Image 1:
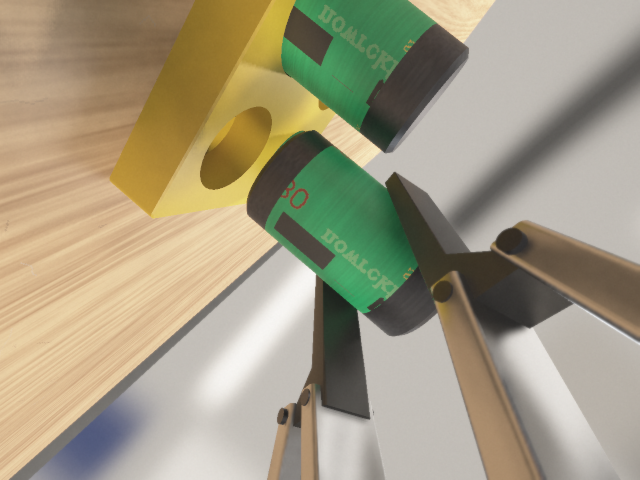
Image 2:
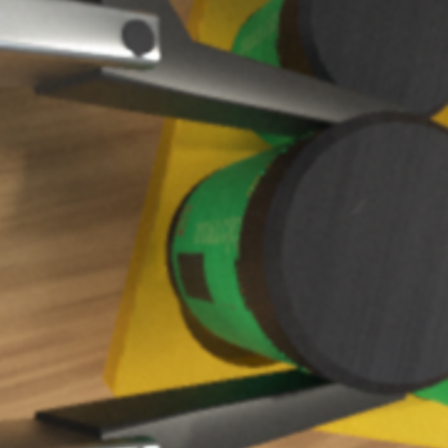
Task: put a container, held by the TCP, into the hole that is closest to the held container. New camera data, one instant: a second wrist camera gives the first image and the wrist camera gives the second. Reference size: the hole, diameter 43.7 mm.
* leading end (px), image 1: (280, 173)
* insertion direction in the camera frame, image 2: [-0.41, 0.00, 0.91]
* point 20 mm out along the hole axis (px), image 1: (272, 179)
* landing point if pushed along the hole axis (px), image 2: (226, 253)
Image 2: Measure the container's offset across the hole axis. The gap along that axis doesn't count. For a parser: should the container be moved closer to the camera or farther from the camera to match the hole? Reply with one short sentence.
It should be moved farther from the camera.
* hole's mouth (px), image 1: (238, 151)
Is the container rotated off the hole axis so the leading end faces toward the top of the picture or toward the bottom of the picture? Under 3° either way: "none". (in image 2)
none
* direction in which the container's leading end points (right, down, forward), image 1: [-0.76, -0.65, 0.05]
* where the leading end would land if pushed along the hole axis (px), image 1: (234, 134)
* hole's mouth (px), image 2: (258, 286)
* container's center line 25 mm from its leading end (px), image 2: (291, 253)
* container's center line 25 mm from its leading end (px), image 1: (328, 213)
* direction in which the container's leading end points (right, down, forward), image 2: [-0.41, 0.00, 0.91]
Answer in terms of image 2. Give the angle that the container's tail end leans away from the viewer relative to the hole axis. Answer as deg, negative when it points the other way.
0
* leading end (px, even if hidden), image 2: (254, 253)
